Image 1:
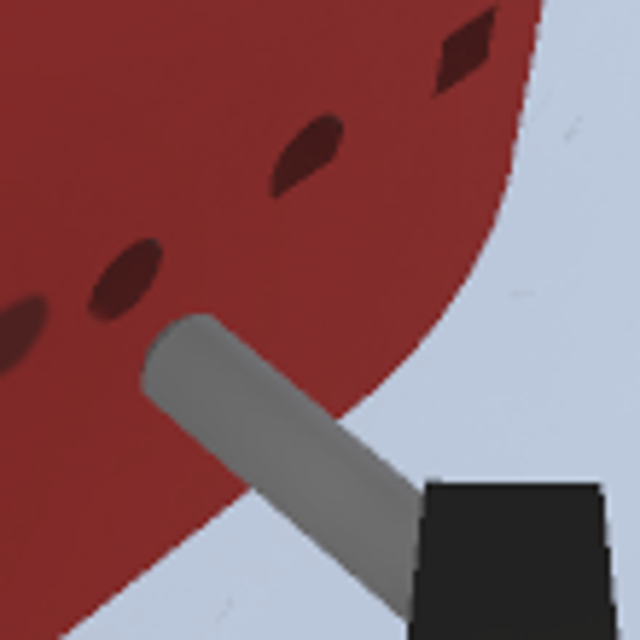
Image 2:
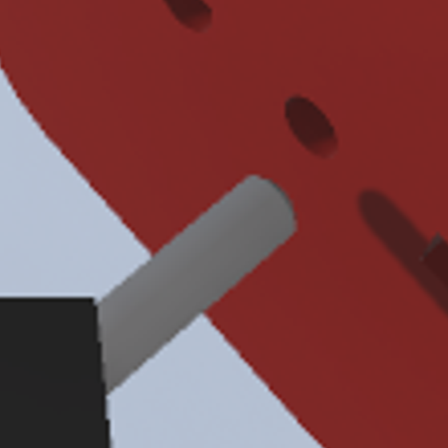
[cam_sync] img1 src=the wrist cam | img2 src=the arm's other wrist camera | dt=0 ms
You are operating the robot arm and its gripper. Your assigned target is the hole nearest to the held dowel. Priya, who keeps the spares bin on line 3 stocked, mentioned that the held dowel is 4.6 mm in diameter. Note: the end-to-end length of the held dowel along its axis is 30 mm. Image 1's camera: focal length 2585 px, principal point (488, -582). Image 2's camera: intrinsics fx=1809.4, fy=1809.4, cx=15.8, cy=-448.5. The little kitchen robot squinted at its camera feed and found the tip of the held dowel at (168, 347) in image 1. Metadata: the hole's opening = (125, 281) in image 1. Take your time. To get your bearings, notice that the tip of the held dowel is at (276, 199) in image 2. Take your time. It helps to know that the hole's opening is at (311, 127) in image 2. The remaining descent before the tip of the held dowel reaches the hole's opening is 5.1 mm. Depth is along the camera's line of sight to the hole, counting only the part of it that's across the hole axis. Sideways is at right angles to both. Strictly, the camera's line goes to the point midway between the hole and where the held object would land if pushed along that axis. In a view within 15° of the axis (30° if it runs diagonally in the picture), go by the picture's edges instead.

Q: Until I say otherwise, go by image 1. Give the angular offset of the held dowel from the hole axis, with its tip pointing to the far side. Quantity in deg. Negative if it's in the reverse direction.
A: 2
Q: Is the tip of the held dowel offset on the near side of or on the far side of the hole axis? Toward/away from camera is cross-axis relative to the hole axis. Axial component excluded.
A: near side
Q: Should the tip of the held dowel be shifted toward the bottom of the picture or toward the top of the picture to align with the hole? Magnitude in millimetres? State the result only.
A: up, 0.9 mm
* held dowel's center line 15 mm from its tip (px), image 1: (398, 542)
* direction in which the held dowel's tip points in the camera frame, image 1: [-0.74, -0.37, 0.56]
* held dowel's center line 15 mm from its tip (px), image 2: (114, 338)
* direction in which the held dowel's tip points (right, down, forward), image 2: [0.76, -0.39, 0.52]
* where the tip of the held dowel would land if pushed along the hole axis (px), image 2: (327, 158)
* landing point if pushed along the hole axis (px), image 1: (96, 283)
